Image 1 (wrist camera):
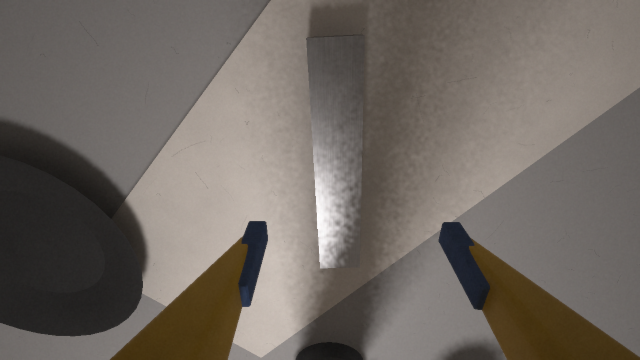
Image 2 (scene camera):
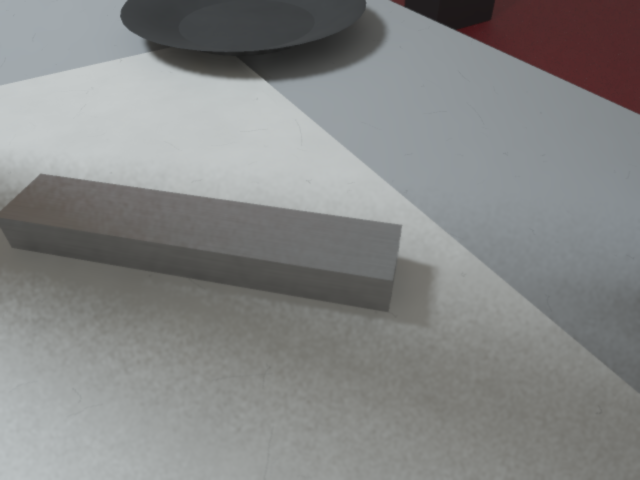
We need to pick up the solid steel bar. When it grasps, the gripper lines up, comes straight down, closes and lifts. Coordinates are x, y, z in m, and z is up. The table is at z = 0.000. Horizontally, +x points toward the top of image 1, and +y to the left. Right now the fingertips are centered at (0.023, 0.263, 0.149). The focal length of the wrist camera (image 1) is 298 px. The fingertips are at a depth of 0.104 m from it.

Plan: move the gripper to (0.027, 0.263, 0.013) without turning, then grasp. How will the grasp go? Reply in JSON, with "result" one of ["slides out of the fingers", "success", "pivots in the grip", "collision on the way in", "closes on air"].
{"result": "pivots in the grip"}

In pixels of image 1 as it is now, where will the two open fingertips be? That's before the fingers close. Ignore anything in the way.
(299, 115) and (379, 115)

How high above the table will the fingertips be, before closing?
0.013 m

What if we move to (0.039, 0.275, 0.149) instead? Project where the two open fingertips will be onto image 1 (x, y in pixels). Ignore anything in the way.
(229, 192) and (413, 193)

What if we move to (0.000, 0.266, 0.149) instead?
(265, 280) and (421, 281)

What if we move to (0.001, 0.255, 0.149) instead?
(294, 278) and (451, 279)

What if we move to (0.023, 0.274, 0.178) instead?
(208, 294) and (434, 297)
